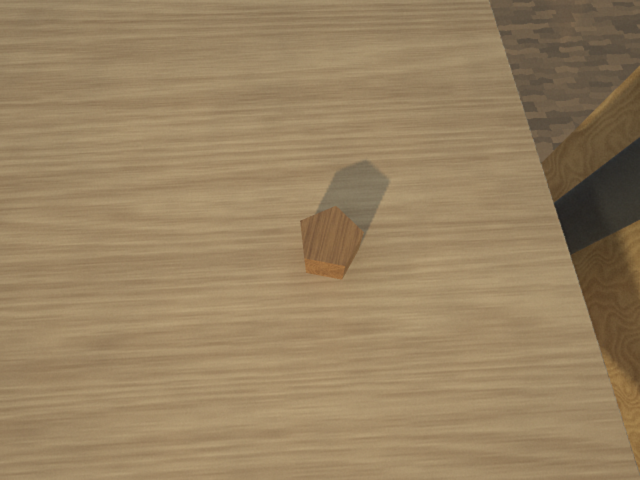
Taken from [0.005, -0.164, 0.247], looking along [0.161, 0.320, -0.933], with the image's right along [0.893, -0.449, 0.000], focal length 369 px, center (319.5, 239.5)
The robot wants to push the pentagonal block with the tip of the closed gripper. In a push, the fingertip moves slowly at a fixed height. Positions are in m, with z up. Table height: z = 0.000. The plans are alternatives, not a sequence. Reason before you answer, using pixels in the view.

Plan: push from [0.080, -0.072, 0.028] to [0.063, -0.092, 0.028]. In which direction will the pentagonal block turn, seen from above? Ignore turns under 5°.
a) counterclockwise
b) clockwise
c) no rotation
Center of mass: [329, 244]
Path: [358, 194] to [351, 230]
Looking along the push, its line passes 0.013 m left of the center of mass.
Pushing on the left turns it clockwise.
Answer: b

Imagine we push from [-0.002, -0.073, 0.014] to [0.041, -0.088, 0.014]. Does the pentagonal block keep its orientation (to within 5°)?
Center of mass: [329, 244]
Path: [249, 254] to [317, 246]
The line of the push goes through the center of mass.
That leaves almost no lever to turn it.
Answer: Yes

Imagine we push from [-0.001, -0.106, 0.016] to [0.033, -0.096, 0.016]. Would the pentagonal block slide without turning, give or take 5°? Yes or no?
Center of mass: [329, 244]
Path: [270, 297] to [312, 260]
Looking along the push, its line passes 0.001 m right of the center of mass.
That leaves almost no lever to turn it.
Answer: Yes

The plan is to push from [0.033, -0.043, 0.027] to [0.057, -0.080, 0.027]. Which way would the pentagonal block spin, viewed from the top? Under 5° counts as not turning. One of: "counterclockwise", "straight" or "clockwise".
Center of mass: [329, 244]
Path: [277, 189] to [333, 219]
Looking along the push, its line passes 0.013 m left of the center of mass.
Pushing on the left turns it clockwise.
Answer: clockwise

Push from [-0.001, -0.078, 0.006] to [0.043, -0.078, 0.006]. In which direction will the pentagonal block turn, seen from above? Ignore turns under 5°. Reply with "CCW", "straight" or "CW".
Center of mass: [329, 244]
Path: [256, 264] to [313, 237]
Looking along the push, its line passes 0.013 m left of the center of mass.
Pushing on the left turns it clockwise.
Answer: CW
